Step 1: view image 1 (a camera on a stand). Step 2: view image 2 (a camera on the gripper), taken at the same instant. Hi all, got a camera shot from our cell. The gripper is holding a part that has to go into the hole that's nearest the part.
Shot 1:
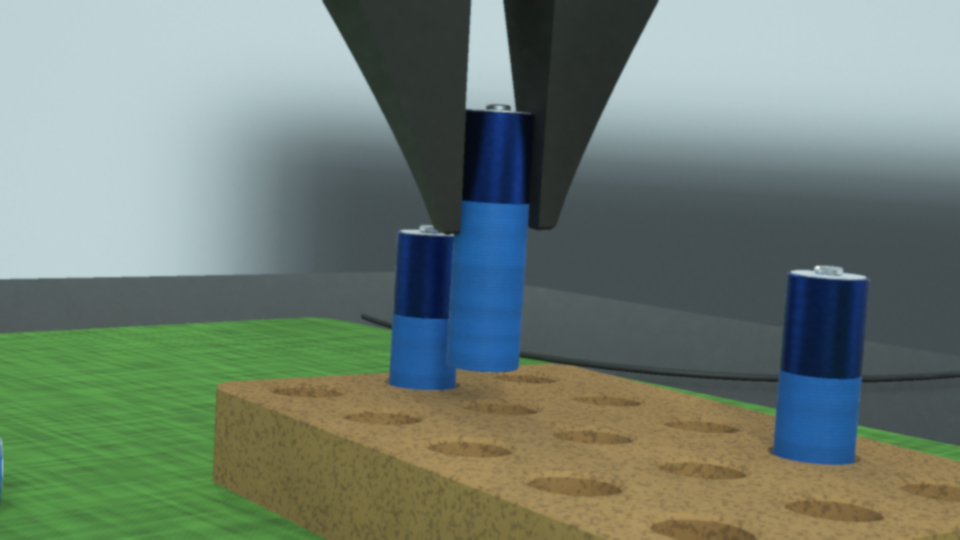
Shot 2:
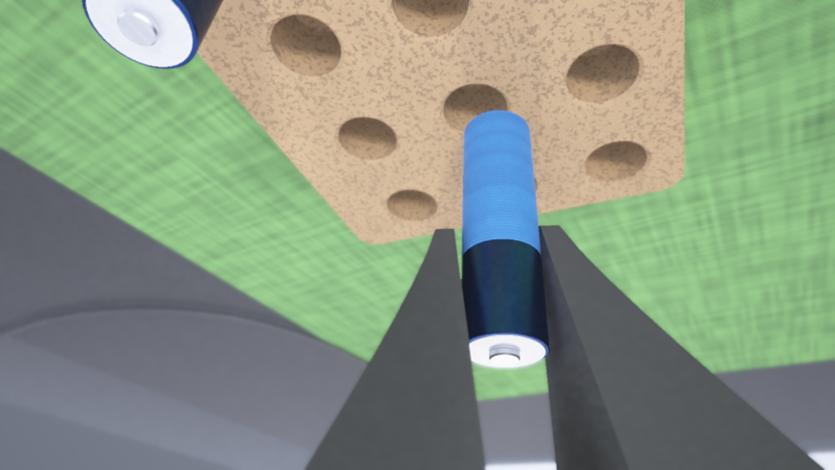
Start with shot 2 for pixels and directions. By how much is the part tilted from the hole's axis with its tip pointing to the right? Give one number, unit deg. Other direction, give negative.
0
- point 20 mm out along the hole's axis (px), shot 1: x=507, y=306
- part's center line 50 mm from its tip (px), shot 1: x=497, y=111
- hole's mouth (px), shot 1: x=501, y=407
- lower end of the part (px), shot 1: x=482, y=367
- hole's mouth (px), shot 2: x=475, y=112
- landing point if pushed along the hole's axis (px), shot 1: x=479, y=407
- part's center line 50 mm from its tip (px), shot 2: x=504, y=352
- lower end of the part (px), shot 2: x=496, y=134
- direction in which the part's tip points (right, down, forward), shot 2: [0.06, -0.82, 0.57]
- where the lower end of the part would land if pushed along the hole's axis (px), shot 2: x=495, y=109
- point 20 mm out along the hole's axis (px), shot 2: x=475, y=178
